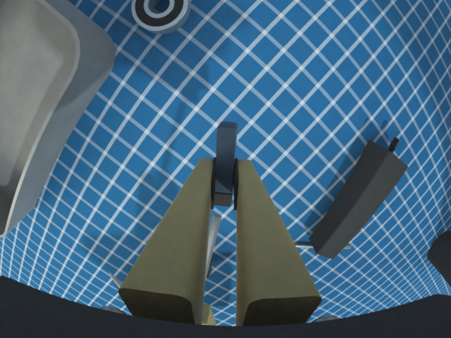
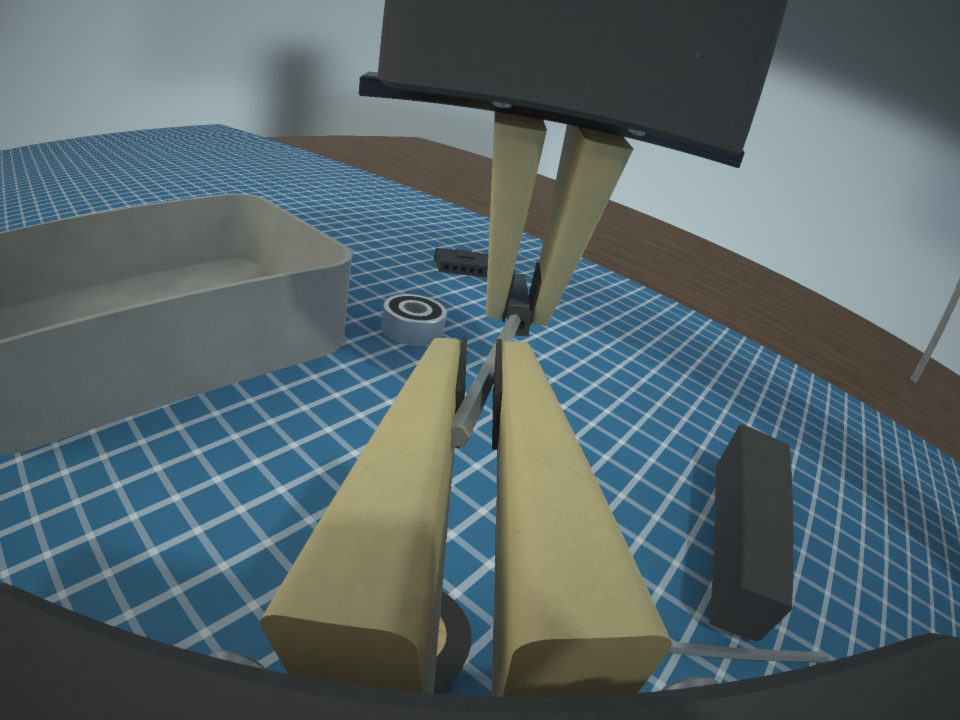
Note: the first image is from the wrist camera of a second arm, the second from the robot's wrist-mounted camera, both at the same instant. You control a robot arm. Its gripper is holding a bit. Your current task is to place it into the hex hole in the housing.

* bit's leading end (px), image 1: (217, 215)
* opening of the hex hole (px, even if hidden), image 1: (223, 201)
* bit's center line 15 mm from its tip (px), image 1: (210, 244)
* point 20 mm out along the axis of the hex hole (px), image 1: (221, 236)
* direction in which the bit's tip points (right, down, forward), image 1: [0.23, -0.96, -0.17]
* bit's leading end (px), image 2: (514, 320)
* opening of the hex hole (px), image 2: (518, 325)
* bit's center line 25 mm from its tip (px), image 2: (504, 340)
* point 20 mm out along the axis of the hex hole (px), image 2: (521, 358)
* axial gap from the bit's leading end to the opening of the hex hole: 4.7 mm
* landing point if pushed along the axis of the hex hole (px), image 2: (513, 313)
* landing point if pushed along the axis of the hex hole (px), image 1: (217, 205)

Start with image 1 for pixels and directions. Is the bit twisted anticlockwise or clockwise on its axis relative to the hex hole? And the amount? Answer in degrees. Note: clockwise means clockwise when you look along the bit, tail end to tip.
23 degrees clockwise

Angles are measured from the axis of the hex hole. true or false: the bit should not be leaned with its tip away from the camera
true

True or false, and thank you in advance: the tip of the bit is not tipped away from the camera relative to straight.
False

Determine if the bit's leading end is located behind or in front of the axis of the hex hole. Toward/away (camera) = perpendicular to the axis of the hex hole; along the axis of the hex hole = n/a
in front

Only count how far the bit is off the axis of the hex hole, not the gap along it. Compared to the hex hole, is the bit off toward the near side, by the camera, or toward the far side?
Toward the near side, 3.8 mm.

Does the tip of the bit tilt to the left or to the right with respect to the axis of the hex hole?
right

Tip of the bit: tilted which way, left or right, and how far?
10° to the right

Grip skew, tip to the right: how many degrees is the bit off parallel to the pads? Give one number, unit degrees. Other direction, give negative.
9
